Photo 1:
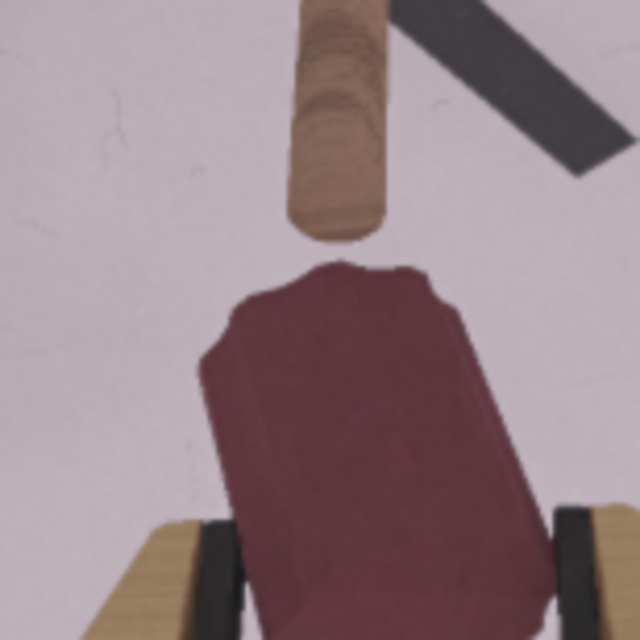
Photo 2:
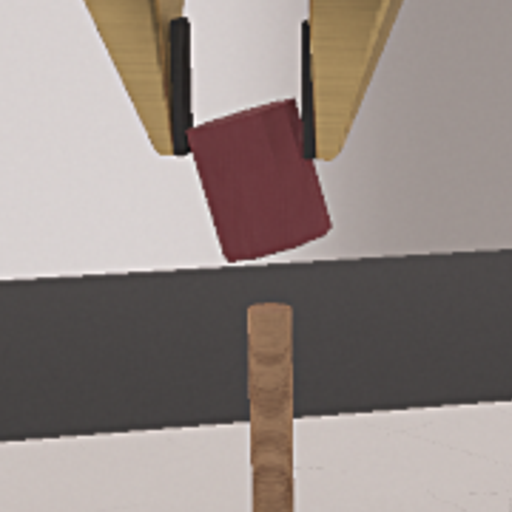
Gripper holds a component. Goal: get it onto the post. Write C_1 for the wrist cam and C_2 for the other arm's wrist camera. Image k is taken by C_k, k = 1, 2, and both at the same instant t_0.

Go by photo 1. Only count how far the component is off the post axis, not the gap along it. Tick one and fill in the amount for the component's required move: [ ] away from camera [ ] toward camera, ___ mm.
Toward camera, 4 mm
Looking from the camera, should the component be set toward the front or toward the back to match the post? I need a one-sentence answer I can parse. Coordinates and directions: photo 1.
It should be set toward the front.
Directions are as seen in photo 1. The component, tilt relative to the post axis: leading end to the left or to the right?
Left
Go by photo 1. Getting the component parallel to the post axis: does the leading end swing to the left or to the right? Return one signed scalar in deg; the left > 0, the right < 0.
-16
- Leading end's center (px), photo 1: [330, 352]
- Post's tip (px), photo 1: [336, 210]
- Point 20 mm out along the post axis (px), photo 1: [326, 428]
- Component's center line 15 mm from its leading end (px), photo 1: [383, 518]
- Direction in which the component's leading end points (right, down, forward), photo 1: [-0.26, -0.73, 0.64]
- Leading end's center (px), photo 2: [278, 245]
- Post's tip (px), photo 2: [269, 308]
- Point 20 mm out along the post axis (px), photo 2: [267, 194]
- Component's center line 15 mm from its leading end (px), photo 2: [253, 161]
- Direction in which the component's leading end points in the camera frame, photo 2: [0.28, 0.93, 0.24]
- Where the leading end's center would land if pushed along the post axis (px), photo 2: [279, 303]
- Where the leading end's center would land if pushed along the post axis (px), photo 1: [334, 246]
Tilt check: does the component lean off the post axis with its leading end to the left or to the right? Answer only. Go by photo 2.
Right
